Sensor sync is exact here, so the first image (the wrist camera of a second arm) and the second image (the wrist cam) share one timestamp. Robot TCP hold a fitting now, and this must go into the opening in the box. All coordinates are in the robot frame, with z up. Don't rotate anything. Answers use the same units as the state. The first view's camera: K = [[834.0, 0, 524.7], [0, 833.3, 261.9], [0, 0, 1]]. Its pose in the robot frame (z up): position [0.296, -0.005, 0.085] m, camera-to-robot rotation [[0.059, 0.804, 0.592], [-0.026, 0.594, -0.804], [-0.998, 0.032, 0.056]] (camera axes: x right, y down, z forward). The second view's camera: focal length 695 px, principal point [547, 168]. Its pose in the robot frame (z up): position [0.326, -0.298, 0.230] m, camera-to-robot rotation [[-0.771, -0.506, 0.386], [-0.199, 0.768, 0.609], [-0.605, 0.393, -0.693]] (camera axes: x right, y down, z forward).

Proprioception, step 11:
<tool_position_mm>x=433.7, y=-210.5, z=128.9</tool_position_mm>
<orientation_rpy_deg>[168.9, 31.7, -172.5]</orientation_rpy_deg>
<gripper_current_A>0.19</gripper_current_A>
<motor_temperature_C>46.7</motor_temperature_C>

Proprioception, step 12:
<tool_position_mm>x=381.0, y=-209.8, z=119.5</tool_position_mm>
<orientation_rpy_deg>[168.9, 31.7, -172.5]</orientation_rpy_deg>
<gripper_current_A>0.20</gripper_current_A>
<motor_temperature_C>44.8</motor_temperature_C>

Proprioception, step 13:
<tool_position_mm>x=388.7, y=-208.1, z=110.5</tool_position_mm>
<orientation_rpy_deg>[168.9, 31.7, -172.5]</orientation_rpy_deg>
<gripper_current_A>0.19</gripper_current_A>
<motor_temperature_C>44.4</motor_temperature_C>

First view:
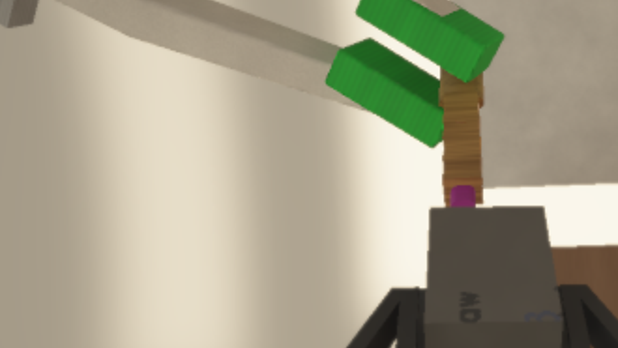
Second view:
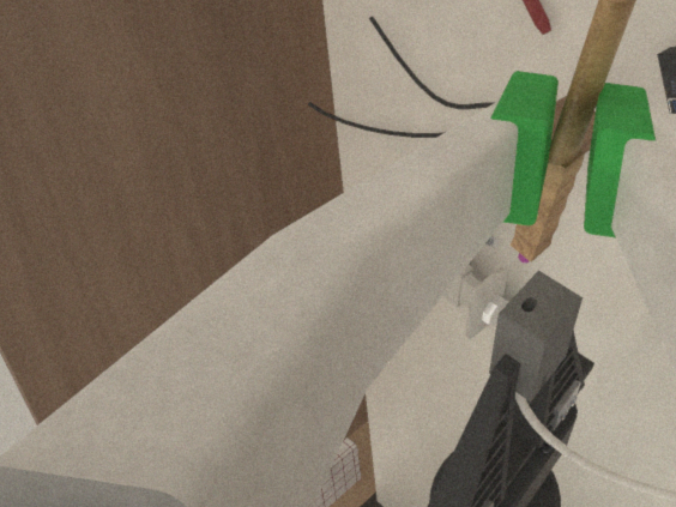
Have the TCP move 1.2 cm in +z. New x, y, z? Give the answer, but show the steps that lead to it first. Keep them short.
Now at x=388.7, y=-208.1, z=110.5
Move by x=0.0, y=0.0, z=12.0
x: 388.7 + 0.0 = 388.7
y: -208.1 + 0.0 = -208.1
z: 110.5 + 12.0 = 122.5
Answer: x=388.7, y=-208.1, z=122.5
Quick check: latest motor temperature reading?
44.4 C
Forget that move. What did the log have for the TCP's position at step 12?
x=381.0, y=-209.8, z=119.5
